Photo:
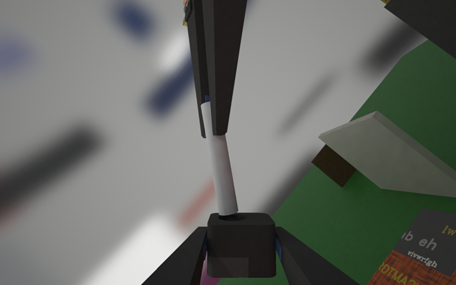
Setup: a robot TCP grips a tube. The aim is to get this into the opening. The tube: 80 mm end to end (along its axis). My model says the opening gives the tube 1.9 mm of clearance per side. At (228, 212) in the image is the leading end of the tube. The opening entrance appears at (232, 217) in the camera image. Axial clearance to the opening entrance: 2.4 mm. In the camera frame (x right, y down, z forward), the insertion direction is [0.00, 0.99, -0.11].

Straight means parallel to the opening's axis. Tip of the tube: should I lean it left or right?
Left.
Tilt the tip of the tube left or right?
Left
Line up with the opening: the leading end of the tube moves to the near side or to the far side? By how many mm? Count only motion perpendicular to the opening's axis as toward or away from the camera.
Unclear from this view: probably between 7.0 mm to the near side and 5.0 mm to the far side. A closer look or another angle would help.
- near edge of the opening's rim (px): (232, 220)
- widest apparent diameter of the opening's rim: 26 px
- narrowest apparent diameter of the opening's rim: 6 px
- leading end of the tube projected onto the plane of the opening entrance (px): (228, 215)
